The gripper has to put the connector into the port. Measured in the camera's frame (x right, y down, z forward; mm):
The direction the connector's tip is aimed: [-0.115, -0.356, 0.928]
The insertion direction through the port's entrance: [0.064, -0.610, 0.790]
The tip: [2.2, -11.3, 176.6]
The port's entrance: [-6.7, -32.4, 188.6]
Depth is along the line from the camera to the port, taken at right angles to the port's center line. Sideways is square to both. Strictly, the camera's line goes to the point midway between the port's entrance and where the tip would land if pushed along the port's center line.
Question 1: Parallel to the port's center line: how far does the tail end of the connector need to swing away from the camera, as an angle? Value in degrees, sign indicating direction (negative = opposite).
+18

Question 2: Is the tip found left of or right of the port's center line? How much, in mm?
right, 11 mm

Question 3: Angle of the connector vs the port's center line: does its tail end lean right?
yes

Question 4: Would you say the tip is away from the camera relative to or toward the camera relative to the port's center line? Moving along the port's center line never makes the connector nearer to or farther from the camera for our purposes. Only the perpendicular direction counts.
away
